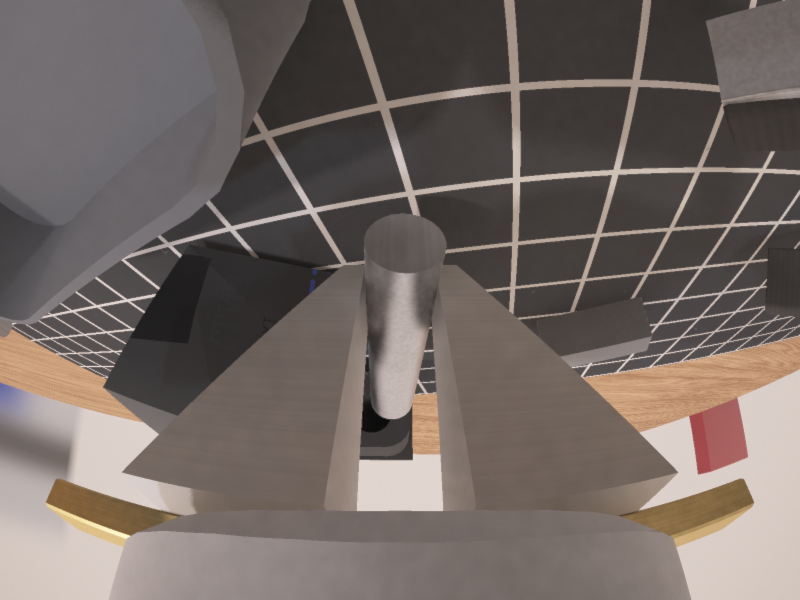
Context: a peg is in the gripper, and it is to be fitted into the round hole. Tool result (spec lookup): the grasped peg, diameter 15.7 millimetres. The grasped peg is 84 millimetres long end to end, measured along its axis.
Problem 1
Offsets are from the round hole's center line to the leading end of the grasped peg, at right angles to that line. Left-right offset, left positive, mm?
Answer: -9.3 mm

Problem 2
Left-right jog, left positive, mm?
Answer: 9.3 mm

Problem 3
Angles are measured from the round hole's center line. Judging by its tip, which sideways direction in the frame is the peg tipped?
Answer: Left

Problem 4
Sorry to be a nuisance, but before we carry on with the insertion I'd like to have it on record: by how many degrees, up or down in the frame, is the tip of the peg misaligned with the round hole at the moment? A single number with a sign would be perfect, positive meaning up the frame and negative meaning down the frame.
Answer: -6°
